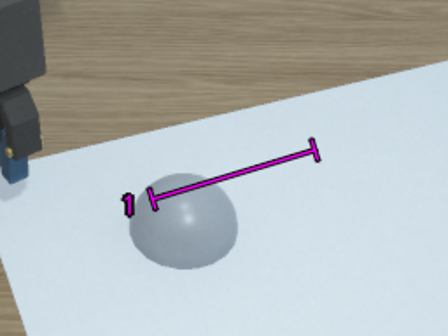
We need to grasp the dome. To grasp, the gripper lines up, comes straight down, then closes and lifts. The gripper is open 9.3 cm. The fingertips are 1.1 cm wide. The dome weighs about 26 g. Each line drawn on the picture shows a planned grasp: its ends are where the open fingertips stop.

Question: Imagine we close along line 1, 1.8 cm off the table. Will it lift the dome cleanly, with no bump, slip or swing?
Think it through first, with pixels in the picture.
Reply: Open fingertips: (152, 199) and (314, 150)
Way in: a finger hits the dome at (155, 198).
Answer: No.
